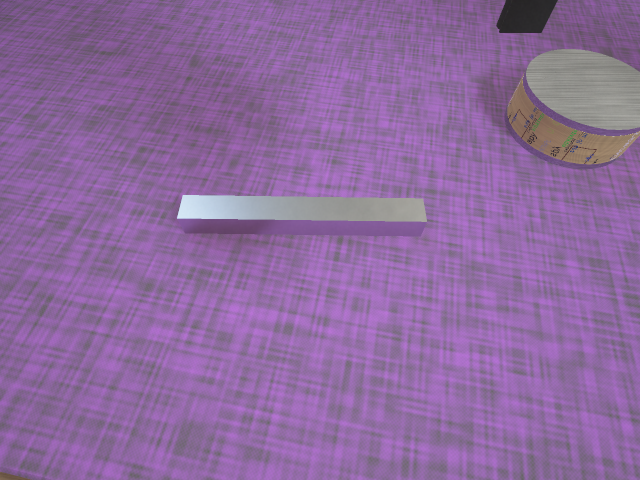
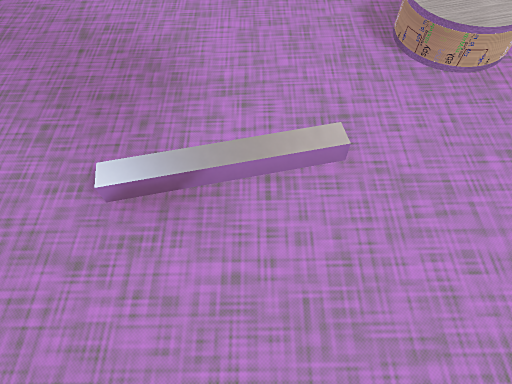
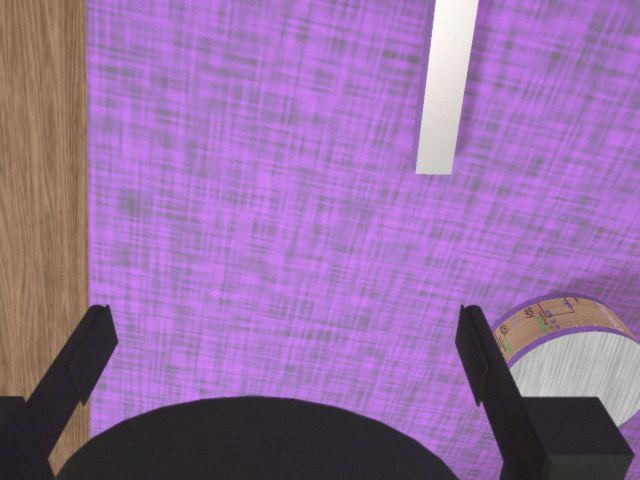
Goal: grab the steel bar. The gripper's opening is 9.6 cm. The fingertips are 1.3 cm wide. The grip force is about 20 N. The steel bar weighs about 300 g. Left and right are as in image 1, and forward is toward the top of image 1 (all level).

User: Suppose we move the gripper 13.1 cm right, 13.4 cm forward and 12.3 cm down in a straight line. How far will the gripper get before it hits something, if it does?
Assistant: About 17.1 cm
